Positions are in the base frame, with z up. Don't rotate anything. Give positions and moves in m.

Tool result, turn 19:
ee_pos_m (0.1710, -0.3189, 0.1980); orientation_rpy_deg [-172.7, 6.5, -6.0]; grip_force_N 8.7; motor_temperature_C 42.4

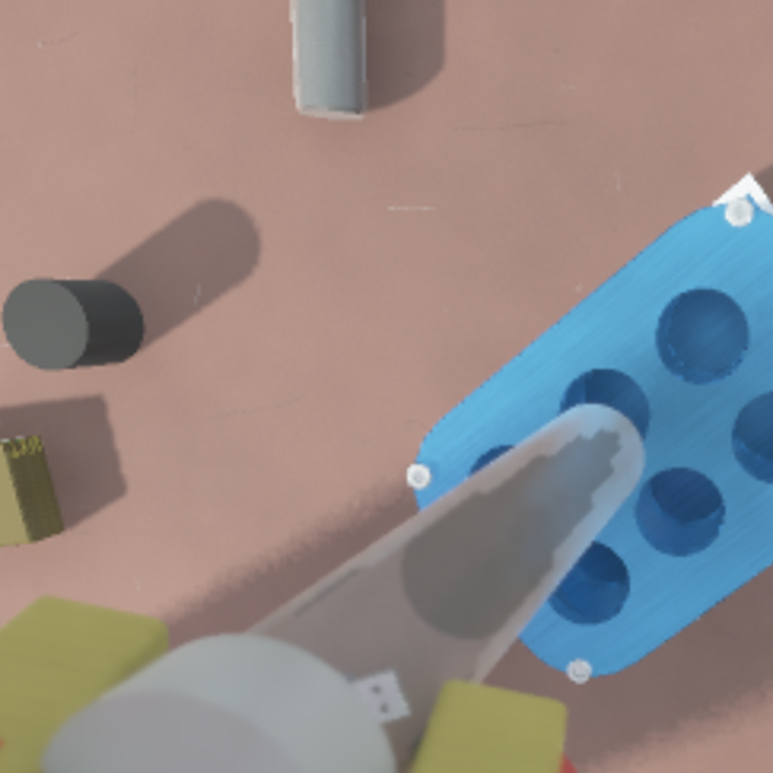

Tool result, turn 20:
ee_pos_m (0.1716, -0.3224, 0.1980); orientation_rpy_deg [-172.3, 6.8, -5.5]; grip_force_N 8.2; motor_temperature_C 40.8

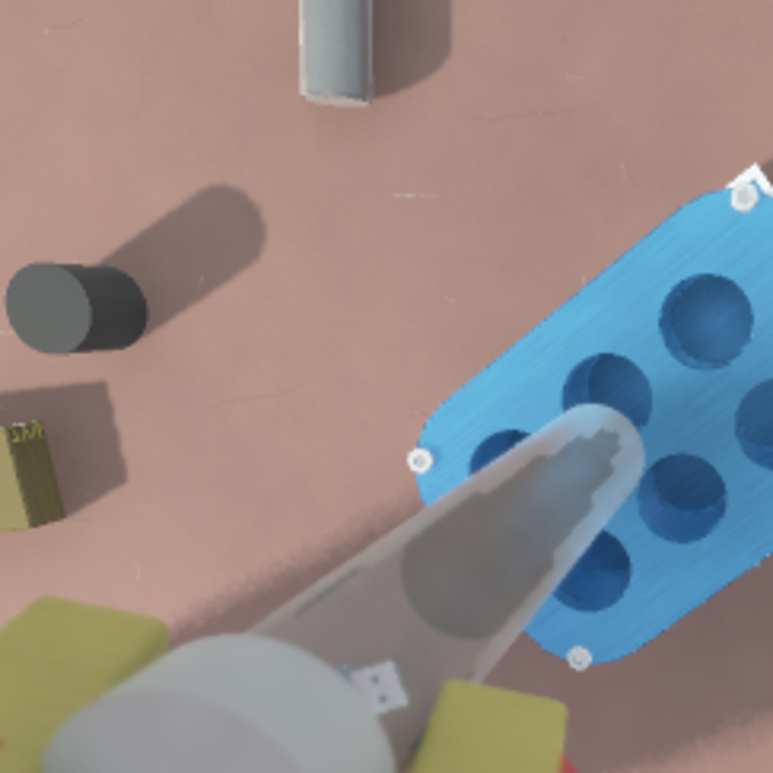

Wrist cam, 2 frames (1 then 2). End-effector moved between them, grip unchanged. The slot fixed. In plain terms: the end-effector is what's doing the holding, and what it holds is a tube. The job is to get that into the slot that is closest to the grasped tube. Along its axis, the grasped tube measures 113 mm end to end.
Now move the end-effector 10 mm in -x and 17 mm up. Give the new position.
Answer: (0.1616, -0.3224, 0.2150)
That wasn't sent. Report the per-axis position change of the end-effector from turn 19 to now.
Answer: (0.0006, -0.0035, 0.0000)
